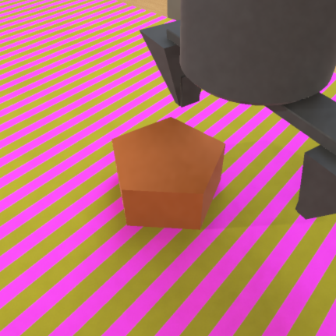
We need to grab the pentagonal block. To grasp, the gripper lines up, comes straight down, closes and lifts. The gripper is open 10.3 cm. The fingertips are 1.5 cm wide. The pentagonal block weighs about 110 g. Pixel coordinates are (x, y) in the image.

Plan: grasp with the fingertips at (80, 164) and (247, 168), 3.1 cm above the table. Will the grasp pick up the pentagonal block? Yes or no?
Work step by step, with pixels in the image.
Way in: clear.
The fingers overlap it by 0.3 cm from their tips.
Width at the pads: 6.5 cm
Once gripped, the pads press on it about 20° from head-on.
Weight: about 110 g
Center of mass: (166, 172), 0.8 cm horizontally from the middle of where it's gripped
The pads can hold that.
Answer: Yes
